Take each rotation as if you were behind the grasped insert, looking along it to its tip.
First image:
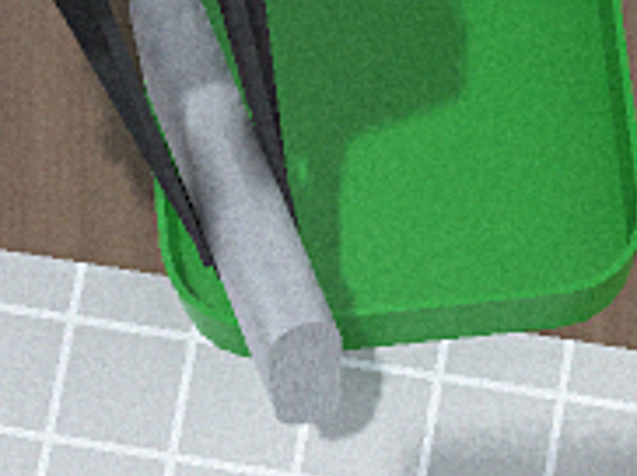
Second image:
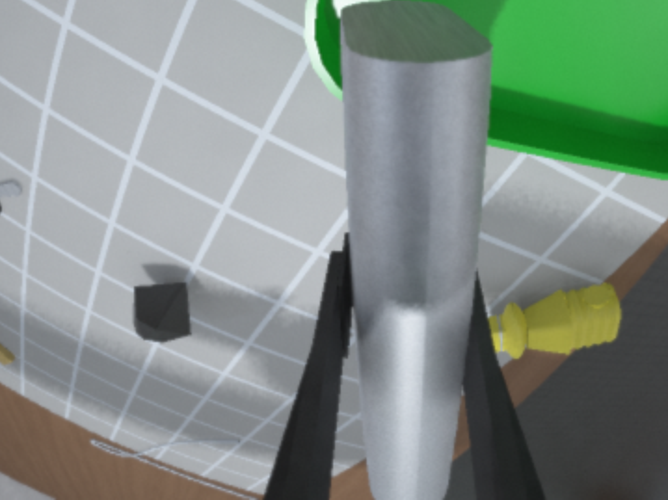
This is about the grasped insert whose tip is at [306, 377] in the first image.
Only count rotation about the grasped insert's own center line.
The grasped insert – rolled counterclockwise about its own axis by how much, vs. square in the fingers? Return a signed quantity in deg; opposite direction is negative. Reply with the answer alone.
8

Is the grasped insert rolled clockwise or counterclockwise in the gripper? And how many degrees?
Counterclockwise, 8°
